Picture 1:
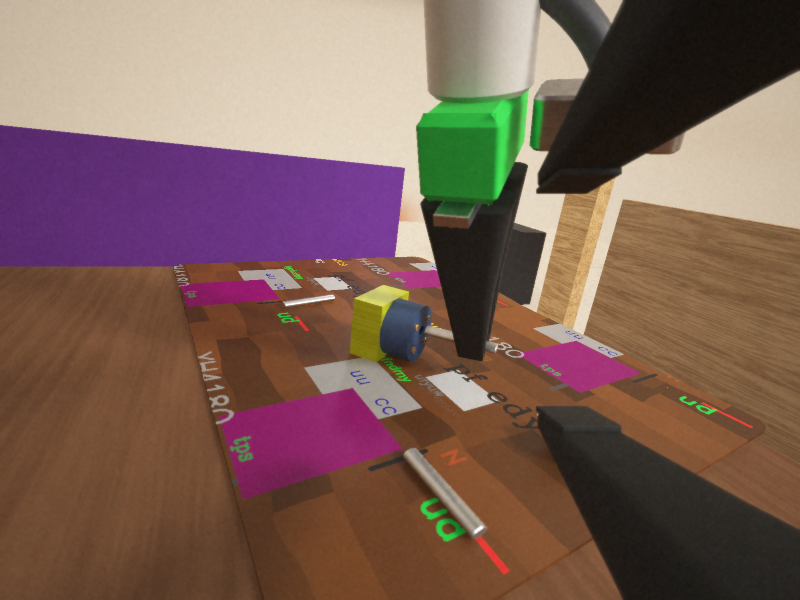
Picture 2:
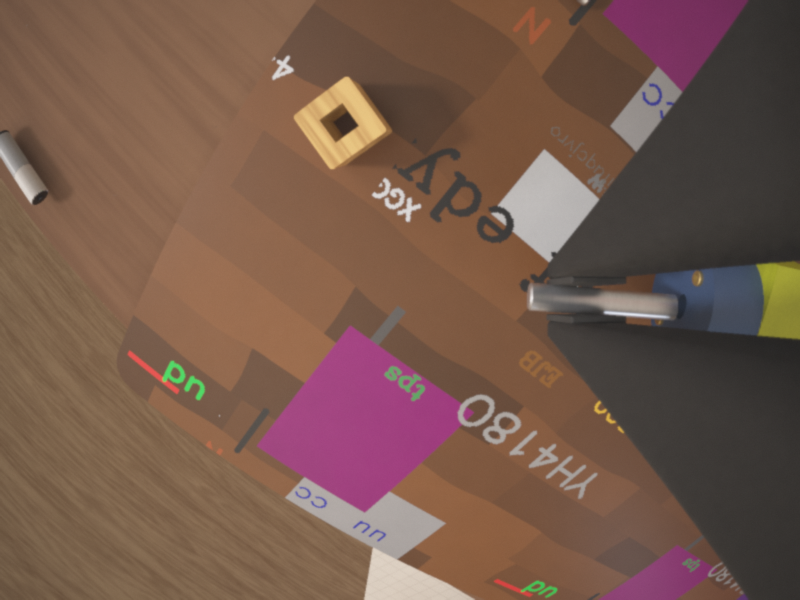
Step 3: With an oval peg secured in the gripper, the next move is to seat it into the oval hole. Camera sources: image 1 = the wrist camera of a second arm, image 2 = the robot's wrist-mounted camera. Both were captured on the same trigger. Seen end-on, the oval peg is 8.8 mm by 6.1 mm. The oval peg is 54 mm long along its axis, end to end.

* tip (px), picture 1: [425, 329]
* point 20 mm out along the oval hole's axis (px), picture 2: [632, 300]
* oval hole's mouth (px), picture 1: [421, 330]
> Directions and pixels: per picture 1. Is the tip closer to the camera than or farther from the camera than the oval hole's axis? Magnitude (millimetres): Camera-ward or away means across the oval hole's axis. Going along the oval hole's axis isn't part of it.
closer, 1 mm
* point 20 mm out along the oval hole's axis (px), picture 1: [445, 337]
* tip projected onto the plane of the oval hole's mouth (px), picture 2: [683, 308]
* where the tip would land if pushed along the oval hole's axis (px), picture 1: [421, 328]
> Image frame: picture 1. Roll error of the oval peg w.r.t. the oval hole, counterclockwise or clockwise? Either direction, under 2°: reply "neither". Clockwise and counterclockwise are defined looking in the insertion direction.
counterclockwise
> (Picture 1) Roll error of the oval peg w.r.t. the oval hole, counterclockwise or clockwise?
counterclockwise
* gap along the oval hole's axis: 4 mm
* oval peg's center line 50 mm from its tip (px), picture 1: [491, 347]
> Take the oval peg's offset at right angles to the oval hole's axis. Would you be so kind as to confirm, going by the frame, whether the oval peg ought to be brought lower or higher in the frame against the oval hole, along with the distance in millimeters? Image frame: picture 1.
Lower, 2 mm
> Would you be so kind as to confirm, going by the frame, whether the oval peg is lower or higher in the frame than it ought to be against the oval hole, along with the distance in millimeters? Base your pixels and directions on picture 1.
Higher, 2 mm
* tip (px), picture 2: [674, 307]
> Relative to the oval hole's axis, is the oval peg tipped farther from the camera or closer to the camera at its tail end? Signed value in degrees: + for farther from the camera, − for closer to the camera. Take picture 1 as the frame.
1.2
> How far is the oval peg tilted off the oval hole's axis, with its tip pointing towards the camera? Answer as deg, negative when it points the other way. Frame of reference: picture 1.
1.2
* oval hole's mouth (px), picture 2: [681, 306]
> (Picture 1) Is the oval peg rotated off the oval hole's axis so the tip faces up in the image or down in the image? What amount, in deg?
down, 1.3°
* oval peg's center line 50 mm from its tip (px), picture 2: [540, 297]
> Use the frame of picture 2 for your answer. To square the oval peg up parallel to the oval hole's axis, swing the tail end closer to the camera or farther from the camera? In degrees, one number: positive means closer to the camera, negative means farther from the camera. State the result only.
-0.2
